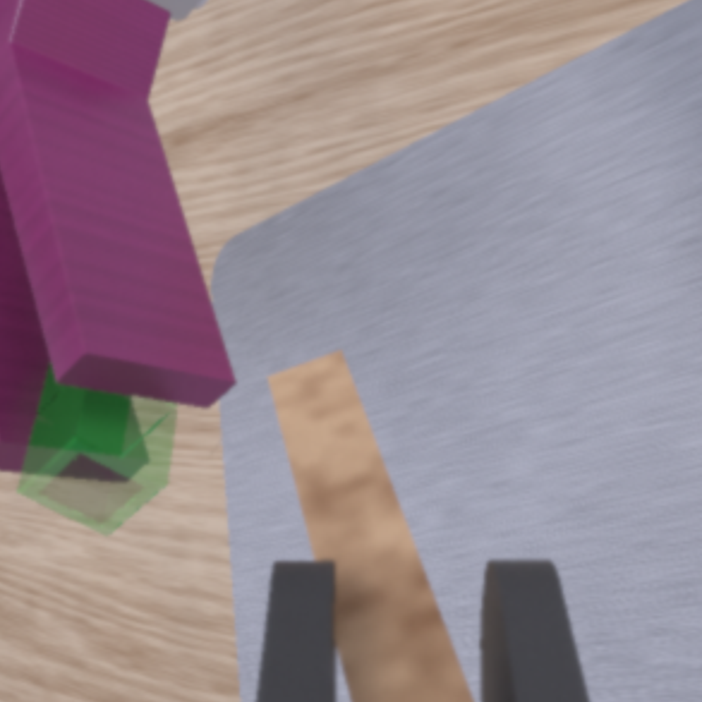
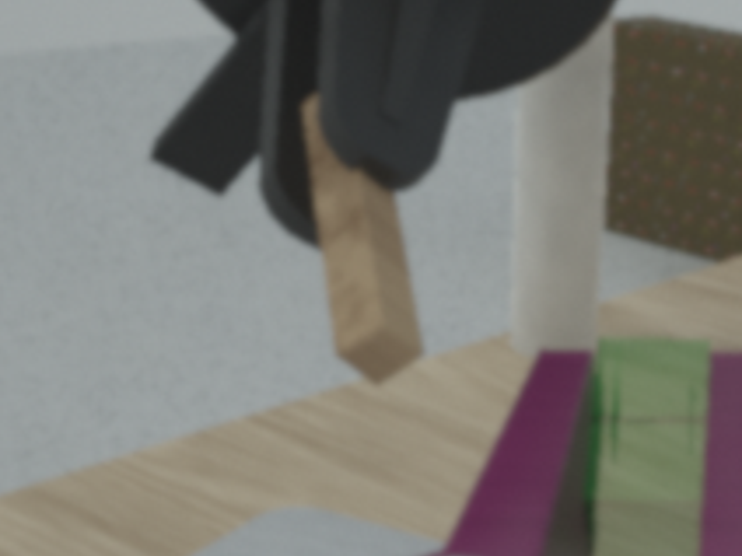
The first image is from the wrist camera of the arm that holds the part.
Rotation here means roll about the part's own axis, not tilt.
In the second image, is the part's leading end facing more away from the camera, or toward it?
Toward
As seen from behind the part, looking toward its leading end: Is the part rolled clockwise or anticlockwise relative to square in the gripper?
Anticlockwise
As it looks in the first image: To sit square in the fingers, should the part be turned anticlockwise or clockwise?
Clockwise
